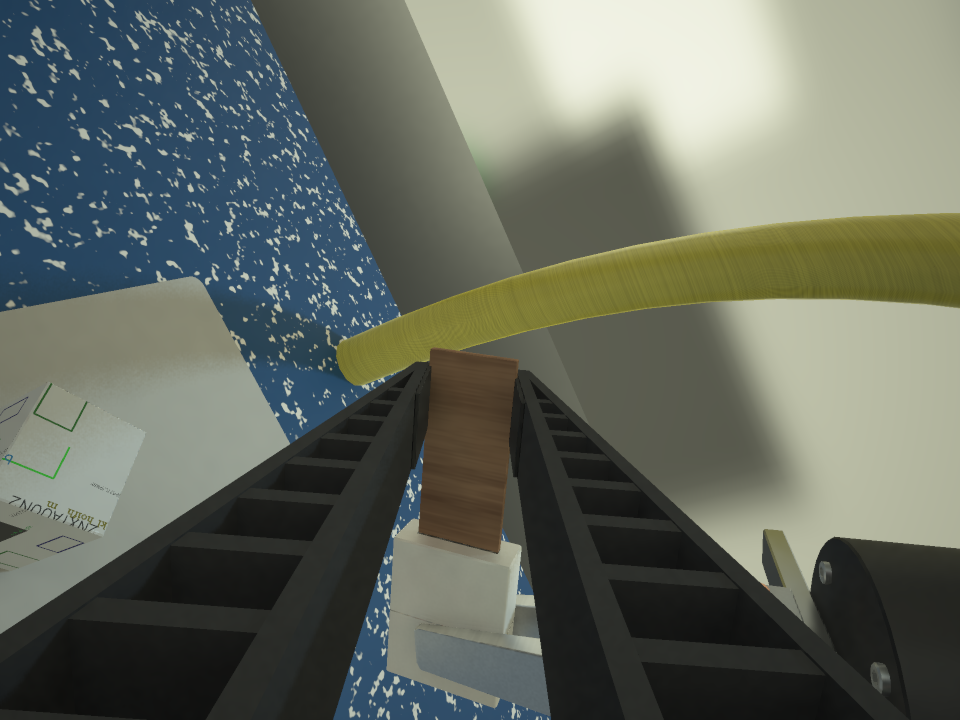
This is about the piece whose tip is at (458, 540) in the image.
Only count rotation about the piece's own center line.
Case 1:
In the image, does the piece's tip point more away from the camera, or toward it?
Away
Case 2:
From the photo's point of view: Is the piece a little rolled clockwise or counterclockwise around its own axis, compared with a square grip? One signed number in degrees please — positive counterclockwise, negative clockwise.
-18
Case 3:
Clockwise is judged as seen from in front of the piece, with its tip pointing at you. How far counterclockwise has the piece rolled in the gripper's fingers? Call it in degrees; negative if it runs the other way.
18
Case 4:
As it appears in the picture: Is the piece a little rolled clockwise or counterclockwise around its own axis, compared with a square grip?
Clockwise
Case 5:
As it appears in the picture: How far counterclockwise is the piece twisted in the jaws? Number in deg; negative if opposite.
-18
